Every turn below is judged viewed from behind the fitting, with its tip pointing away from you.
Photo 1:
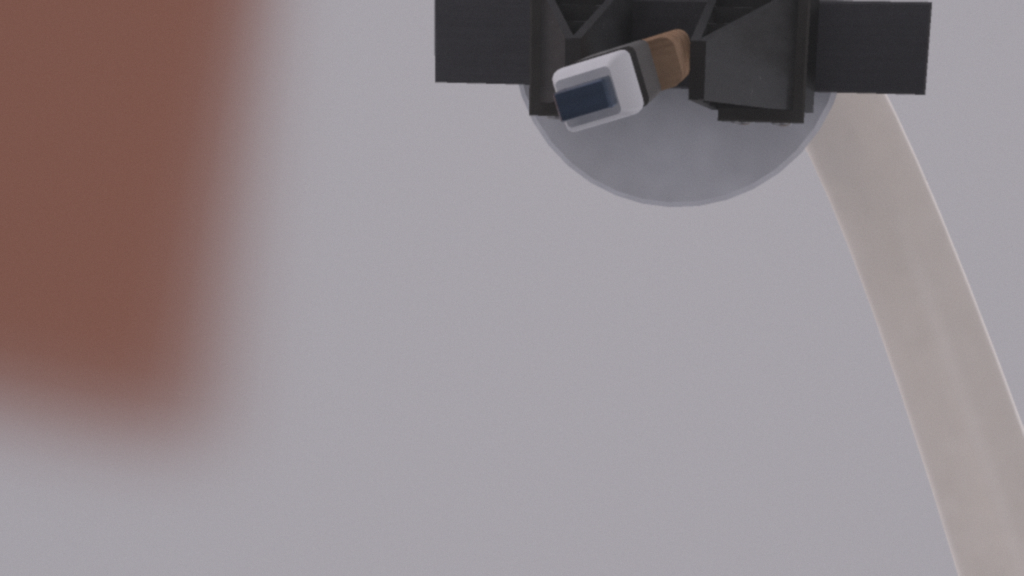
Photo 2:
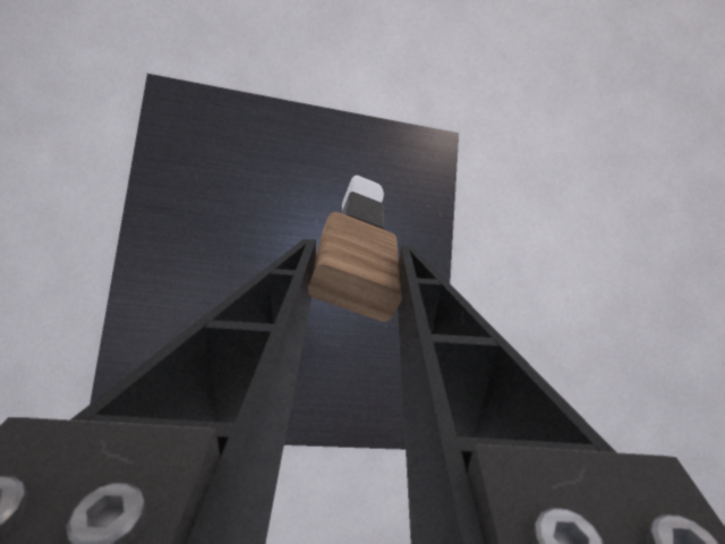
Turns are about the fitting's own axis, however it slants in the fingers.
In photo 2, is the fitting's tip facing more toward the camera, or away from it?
Away
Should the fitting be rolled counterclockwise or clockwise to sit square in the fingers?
Counterclockwise
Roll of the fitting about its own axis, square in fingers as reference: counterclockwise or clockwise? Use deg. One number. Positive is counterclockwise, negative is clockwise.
-18.0
